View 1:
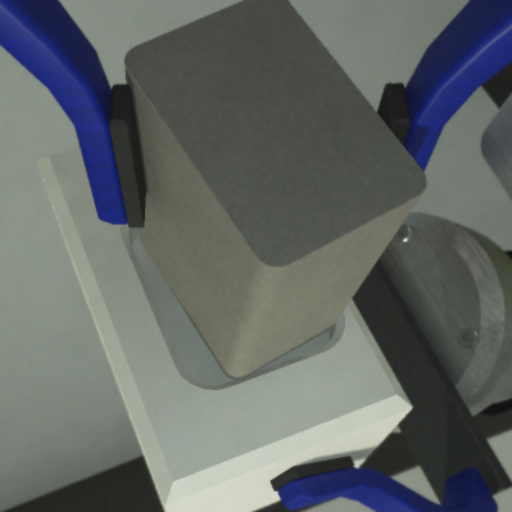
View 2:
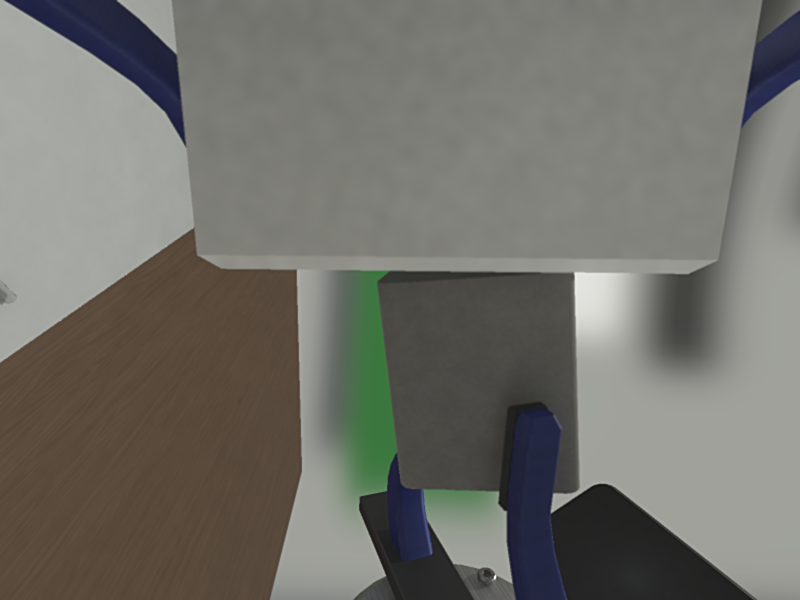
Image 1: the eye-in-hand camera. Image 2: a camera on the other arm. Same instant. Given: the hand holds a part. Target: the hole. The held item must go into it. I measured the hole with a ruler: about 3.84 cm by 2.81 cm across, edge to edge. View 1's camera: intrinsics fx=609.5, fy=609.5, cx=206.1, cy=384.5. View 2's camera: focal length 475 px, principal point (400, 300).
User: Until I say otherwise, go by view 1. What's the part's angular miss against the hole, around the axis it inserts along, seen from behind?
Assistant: 10 degrees counterclockwise

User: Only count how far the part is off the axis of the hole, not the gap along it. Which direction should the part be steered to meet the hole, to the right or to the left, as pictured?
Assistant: It should be steered to the left.

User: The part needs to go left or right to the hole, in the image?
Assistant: Left

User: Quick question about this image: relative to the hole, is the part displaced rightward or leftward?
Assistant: It's displaced rightward.

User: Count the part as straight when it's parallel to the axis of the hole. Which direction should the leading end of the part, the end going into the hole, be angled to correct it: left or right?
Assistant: right

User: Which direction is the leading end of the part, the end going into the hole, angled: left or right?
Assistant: left

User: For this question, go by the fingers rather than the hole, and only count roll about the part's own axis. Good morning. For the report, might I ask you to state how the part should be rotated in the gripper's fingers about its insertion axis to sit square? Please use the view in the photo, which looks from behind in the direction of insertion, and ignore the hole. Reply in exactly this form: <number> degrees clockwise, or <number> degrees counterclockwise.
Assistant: 31 degrees clockwise

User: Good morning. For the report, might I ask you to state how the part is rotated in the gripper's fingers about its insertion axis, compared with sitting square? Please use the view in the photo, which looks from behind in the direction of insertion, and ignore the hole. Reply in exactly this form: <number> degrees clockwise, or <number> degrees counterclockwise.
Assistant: 31 degrees counterclockwise

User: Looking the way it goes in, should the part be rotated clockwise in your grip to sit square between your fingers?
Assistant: Yes

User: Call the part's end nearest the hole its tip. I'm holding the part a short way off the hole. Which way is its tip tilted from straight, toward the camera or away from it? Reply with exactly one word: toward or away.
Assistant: away

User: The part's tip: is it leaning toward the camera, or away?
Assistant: away

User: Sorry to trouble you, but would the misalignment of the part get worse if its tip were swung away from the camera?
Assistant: Yes

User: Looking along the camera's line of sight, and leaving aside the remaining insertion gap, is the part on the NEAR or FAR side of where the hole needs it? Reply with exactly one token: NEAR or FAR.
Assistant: NEAR

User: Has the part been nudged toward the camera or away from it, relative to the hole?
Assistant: Toward it

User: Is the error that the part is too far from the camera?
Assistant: No
